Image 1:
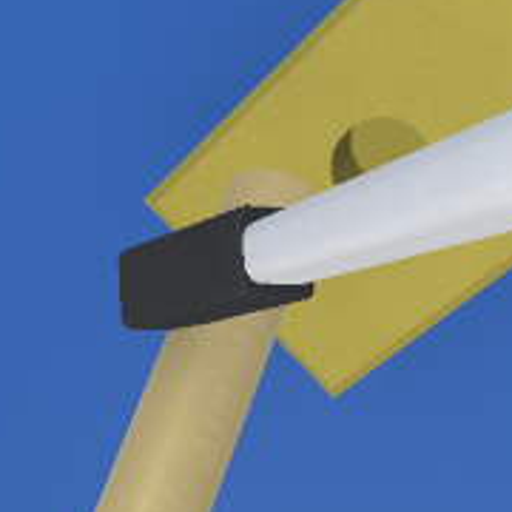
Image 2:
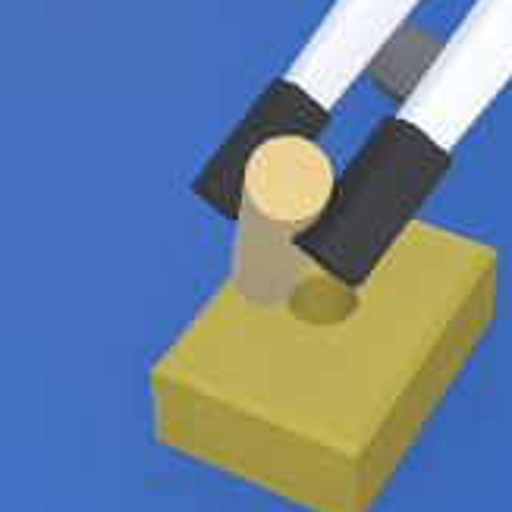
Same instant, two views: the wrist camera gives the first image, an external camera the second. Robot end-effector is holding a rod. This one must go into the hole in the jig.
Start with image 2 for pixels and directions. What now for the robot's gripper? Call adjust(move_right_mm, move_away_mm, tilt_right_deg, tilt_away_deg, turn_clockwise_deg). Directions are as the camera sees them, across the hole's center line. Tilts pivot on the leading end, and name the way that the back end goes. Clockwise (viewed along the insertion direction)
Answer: adjust(10.9, 4.9, -4, 34, 0)
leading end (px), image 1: [273, 201]
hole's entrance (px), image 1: [380, 165]
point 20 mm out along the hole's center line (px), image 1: [352, 205]
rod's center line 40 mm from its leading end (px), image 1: [178, 445]
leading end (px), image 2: [265, 269]
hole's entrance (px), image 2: [322, 299]
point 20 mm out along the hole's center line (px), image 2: [323, 224]
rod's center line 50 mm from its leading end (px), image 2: [281, 208]
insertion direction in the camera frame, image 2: [0.01, 0.80, 0.60]
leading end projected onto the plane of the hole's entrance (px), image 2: [266, 318]
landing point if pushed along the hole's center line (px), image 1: [295, 175]
